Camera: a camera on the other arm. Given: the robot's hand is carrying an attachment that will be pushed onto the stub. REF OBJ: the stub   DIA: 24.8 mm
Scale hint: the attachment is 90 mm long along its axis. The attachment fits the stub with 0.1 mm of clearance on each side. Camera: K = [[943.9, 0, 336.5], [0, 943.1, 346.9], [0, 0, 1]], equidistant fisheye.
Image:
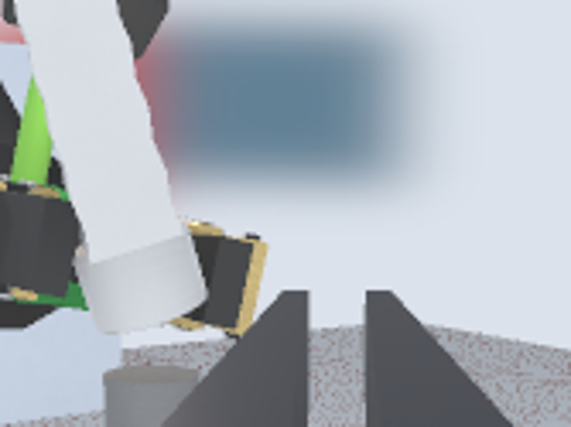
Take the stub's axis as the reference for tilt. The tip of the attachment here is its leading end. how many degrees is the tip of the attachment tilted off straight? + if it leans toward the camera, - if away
-7°

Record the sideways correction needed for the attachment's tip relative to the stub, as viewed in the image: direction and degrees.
Left, 17°

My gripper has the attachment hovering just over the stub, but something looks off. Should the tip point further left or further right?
Further left.
